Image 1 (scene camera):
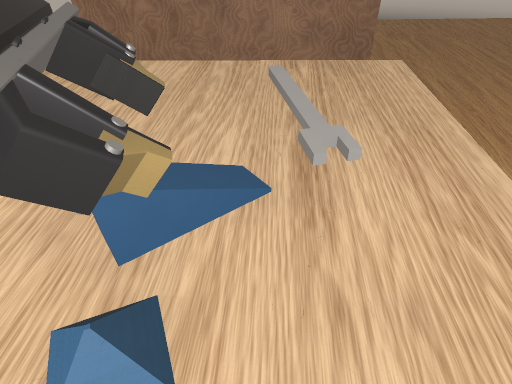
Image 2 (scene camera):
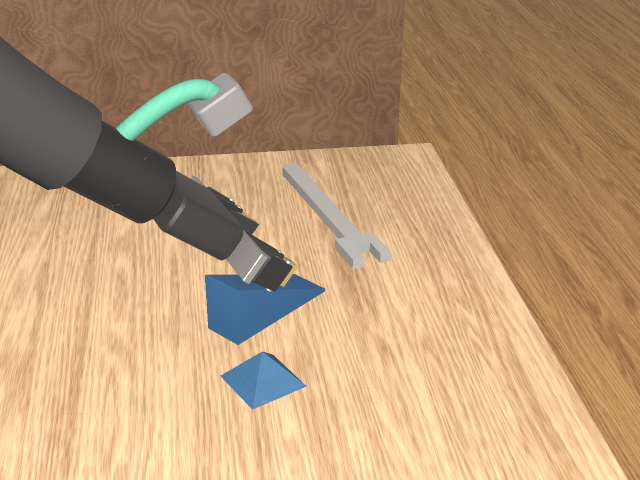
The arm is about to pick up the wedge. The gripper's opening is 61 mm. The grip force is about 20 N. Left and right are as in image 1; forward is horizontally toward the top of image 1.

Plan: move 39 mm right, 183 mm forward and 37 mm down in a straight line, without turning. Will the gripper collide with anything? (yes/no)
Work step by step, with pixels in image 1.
Path of the gripper's tip: (157, 129) to (252, 72)
Height above the table: 66 mm to 29 mm
Nothing is in the way.
Answer: no
